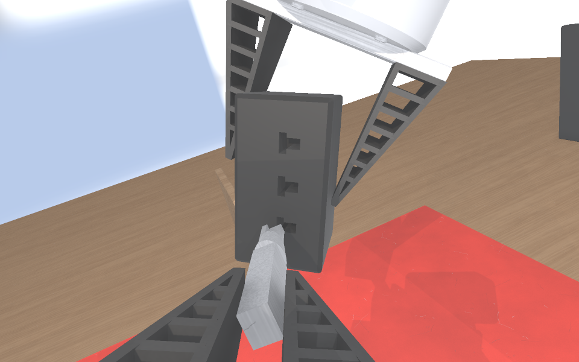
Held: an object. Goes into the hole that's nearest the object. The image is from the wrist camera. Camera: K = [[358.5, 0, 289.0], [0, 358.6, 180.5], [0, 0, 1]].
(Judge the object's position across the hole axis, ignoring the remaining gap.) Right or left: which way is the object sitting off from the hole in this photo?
left
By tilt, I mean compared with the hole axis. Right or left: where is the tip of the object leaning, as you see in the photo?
left
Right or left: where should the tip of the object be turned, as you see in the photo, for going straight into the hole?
right
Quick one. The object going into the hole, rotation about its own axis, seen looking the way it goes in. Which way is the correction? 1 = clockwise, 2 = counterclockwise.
1
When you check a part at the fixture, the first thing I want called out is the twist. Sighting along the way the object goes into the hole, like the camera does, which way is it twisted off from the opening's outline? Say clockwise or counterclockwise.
counterclockwise
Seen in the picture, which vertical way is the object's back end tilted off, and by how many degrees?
Up, 3°
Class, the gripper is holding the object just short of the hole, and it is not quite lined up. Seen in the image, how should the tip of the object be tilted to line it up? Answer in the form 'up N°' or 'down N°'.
up 3°
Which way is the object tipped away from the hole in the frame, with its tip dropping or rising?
dropping
